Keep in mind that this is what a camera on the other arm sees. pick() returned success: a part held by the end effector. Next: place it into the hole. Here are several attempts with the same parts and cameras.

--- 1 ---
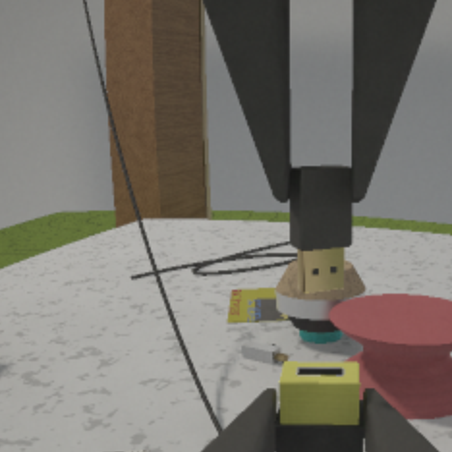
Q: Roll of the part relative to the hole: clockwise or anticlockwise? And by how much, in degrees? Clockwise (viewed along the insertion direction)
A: 28 degrees anticlockwise

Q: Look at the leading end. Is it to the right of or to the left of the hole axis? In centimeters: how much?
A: 0.02 cm right

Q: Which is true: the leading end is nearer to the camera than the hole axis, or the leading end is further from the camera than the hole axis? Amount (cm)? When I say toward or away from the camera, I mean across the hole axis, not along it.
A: 0.20 cm further

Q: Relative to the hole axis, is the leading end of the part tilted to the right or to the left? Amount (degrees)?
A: 0 degrees

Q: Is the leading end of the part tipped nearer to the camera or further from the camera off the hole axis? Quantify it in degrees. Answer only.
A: 0 degrees

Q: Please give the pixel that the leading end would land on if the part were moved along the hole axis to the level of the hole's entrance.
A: x=321, y=368

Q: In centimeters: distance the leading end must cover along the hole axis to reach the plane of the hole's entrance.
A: 2.38 cm

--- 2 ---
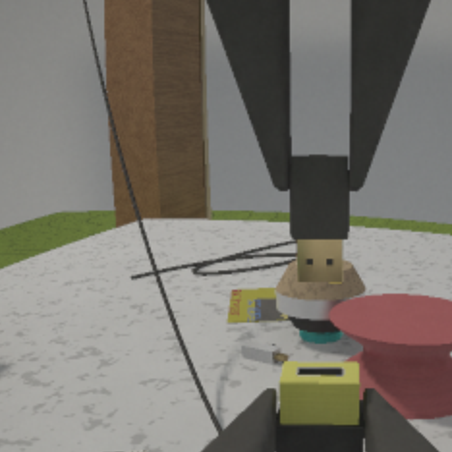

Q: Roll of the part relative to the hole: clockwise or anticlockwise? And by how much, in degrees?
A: 0 degrees

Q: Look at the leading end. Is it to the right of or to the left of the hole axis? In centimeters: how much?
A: 0.00 cm

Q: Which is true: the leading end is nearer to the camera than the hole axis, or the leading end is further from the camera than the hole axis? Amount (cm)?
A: 0.00 cm

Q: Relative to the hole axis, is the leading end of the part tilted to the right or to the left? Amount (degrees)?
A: 0 degrees

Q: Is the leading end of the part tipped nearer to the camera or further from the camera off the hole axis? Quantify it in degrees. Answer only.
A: 0 degrees

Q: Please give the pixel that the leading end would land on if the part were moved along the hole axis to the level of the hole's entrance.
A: x=320, y=371

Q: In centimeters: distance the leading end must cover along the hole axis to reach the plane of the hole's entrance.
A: 2.68 cm

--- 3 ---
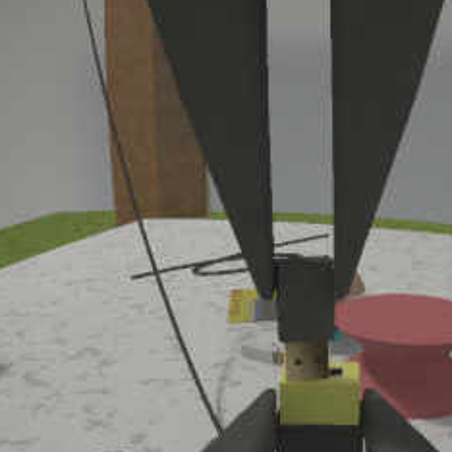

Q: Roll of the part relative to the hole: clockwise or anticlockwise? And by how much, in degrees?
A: 10 degrees anticlockwise

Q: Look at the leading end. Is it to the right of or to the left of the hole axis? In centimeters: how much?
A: 0.37 cm left

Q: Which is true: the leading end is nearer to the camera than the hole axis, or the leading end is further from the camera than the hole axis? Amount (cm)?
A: 0.43 cm nearer

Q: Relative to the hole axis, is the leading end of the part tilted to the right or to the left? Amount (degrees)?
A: 1 degree right

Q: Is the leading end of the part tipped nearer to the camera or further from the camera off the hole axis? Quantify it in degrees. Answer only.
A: 0 degrees

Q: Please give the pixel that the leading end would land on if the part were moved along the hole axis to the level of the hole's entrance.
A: x=307, y=377

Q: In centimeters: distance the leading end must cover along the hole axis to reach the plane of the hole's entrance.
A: 0.02 cm

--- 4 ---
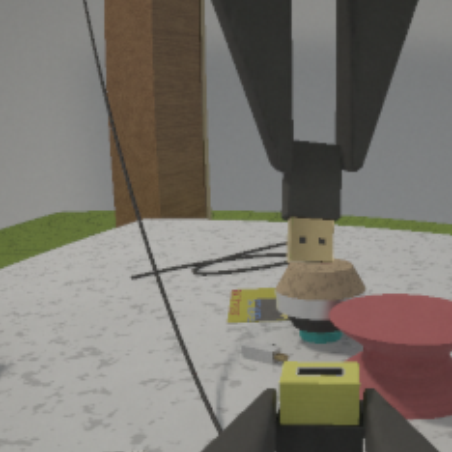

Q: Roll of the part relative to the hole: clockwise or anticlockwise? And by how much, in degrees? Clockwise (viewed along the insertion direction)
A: 19 degrees anticlockwise

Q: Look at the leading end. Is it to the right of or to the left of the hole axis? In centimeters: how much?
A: 0.28 cm left

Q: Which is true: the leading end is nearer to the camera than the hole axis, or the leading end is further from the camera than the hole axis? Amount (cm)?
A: 0.42 cm further

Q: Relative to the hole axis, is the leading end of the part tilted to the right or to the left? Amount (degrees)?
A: 2 degrees left

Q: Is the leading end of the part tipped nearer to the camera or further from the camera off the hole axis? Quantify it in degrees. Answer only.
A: 21 degrees nearer

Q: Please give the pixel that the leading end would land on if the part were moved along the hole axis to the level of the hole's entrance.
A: x=310, y=365

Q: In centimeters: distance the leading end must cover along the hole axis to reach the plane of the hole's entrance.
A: 3.08 cm

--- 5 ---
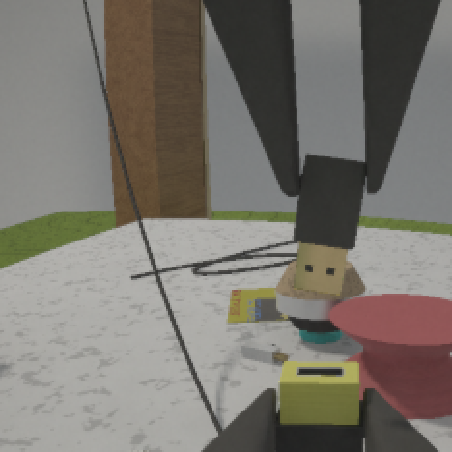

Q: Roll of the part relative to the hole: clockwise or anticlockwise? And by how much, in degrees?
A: 1 degree clockwise

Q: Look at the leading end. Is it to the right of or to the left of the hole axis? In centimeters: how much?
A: 0.08 cm left

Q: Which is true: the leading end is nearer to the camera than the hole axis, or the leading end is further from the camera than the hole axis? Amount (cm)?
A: 1.12 cm nearer

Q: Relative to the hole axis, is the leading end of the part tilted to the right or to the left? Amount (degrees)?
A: 8 degrees left

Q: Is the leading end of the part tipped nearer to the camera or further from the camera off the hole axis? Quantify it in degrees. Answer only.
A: 3 degrees nearer

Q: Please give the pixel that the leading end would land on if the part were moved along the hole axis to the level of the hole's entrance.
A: x=317, y=388

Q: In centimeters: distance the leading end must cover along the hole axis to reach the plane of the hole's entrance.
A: 2.74 cm

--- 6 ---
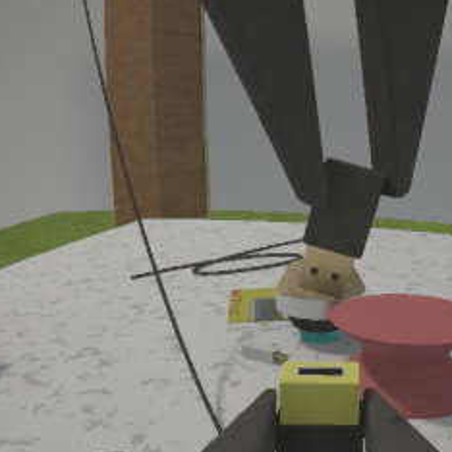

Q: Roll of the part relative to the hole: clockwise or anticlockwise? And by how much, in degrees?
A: 4 degrees clockwise

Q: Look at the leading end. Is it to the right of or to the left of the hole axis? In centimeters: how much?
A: 0.01 cm left

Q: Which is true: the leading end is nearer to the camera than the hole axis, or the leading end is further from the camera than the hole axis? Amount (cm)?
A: 0.94 cm nearer

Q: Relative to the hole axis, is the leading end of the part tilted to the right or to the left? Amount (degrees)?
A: 15 degrees left

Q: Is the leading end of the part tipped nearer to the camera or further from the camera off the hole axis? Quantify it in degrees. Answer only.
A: 2 degrees further

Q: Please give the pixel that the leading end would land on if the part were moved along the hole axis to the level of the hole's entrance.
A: x=320, y=385

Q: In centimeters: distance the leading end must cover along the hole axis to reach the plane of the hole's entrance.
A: 2.63 cm
